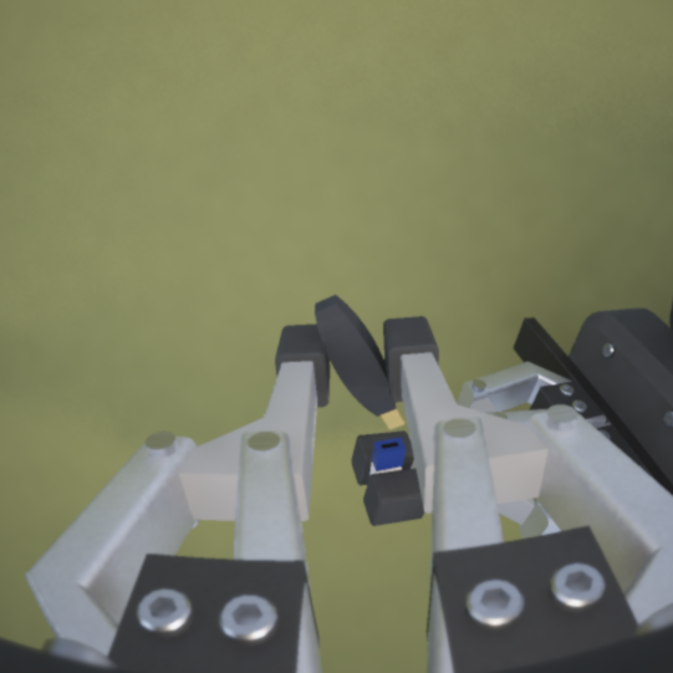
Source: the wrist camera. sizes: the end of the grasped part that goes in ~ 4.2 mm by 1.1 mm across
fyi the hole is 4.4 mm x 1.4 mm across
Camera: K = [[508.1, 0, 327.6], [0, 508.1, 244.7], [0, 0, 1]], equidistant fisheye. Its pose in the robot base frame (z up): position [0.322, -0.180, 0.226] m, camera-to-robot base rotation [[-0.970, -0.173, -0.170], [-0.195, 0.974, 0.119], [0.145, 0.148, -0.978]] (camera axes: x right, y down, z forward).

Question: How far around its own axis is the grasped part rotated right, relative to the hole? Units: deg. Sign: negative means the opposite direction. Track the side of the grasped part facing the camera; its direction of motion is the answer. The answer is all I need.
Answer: -12
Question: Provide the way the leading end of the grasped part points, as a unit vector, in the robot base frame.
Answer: [-0.64, 0.76, -0.13]
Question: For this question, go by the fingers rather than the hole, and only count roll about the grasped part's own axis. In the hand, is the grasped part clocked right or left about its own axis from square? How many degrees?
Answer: left, 1°
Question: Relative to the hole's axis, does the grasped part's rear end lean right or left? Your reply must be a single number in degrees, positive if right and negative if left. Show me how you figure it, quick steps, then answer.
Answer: Leading end at [396, 425]
30 mm back along its center line: [338, 326]
If it were straight, that would be at [412, 320]
The difference has a component of 73.2 px left
At about 5.11 px/mm, that's 73.2 / 5.11 = 14.3 mm
Its rear end leans asin(14.3 / 30) = 28° that way, so its leading end points right
So: -28
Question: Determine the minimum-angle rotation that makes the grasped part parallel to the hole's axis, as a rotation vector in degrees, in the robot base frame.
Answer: [-7, -11, -25]
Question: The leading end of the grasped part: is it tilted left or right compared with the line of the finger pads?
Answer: right
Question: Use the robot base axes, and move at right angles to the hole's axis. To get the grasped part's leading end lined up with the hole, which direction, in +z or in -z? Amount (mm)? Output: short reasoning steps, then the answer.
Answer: Move right ≈ -0.9 mm, along [-0.94, -0.10, 0.33]
Move away from the camera ≈ 2.4 mm, along [-0.27, -0.38, -0.89]
z: -0.9 × 0.33 + 2.4 × -0.89 = -2.4 mm
So: -z, 2.4 mm
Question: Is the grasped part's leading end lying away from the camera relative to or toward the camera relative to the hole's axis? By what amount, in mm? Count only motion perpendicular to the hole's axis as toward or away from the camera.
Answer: toward, 2.4 mm
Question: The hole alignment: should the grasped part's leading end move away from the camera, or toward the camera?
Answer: away
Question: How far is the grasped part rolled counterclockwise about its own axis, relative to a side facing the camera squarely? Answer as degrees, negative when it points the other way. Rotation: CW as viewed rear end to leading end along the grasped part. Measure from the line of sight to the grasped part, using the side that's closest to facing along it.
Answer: -15
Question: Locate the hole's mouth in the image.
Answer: [389, 445]
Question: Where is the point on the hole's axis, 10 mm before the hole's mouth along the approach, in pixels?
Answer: [394, 418]
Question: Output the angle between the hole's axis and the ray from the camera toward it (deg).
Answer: 40°
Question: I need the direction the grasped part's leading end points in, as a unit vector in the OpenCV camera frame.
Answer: [0.45, 0.83, 0.33]
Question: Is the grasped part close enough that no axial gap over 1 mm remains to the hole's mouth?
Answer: no
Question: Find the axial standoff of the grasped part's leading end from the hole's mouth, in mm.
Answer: 10.1 mm
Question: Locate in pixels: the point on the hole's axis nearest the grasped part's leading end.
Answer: [394, 417]
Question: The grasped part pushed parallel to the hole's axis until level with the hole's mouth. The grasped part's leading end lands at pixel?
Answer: [392, 453]
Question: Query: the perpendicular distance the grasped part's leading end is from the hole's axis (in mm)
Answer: 2.5 mm
